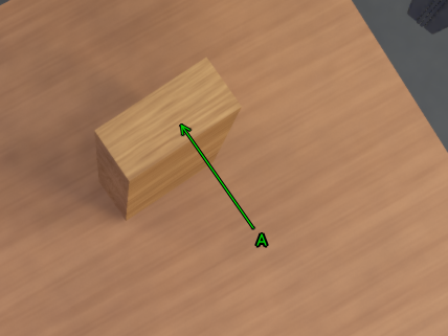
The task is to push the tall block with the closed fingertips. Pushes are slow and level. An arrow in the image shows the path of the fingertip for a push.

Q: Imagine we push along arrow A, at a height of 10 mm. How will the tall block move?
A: It slides, and turns counterclockwise by about 50° (seen from above).
